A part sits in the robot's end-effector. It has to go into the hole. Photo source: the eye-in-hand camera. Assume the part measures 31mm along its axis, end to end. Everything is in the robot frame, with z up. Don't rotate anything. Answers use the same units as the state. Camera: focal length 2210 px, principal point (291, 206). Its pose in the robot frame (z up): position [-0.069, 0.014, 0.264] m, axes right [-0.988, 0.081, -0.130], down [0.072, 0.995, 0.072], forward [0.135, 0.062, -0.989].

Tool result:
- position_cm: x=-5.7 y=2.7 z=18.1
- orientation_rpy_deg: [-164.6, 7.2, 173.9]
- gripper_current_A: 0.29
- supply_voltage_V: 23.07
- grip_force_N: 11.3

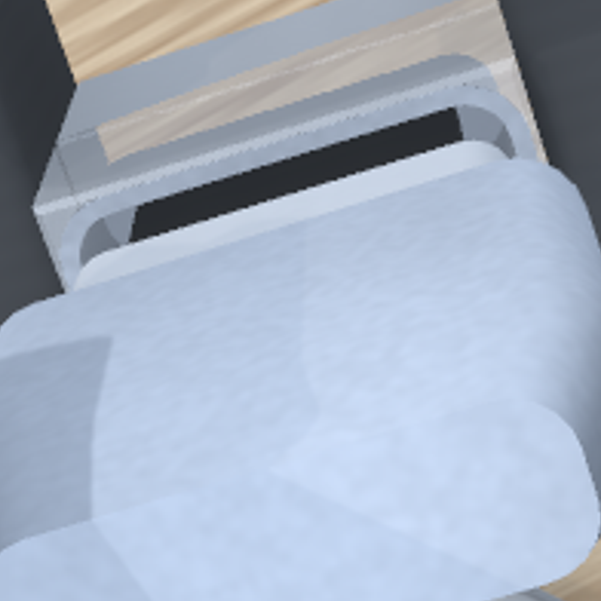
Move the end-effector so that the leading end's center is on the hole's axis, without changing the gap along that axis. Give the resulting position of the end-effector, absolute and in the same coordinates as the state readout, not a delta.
x=-5.7 y=2.7 z=18.1
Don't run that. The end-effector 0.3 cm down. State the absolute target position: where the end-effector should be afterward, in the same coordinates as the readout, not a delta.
x=-5.7 y=2.7 z=17.8
